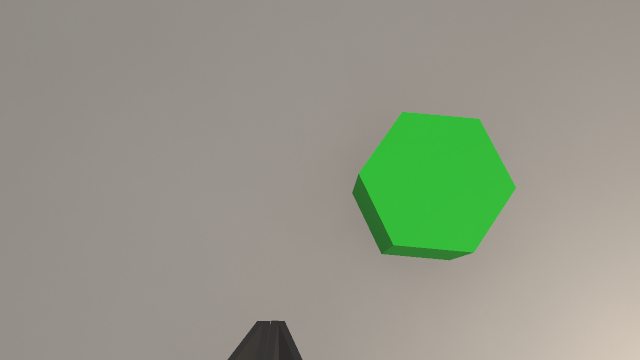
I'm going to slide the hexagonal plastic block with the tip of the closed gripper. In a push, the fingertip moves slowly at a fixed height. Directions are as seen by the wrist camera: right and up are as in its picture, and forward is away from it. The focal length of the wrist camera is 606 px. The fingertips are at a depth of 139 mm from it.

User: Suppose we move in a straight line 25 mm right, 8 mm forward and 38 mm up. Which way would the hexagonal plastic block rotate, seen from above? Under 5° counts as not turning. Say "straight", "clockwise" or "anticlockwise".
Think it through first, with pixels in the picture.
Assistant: The push goes from [271, 348] to [377, 180].
In the picture, it goes mostly up.
The center of mass is at [427, 190].
The push's line passes left of the center of mass.
Pushing up, left of the center of mass, turns it clockwise.
Answer: clockwise
